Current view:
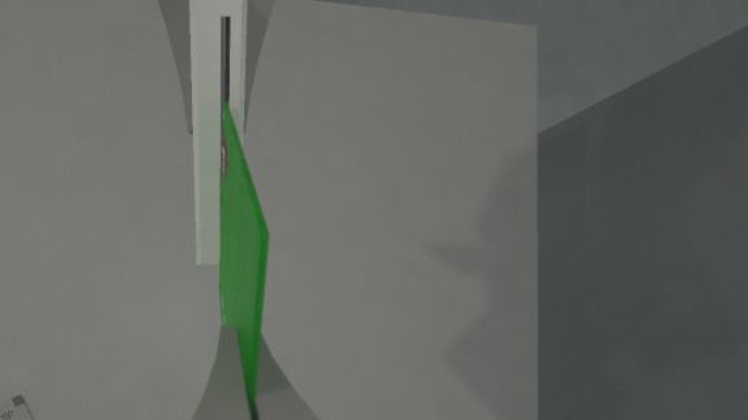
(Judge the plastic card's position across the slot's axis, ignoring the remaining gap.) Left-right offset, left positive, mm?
2 mm
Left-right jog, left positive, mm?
-2 mm
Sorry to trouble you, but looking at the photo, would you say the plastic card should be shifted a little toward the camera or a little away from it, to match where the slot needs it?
toward
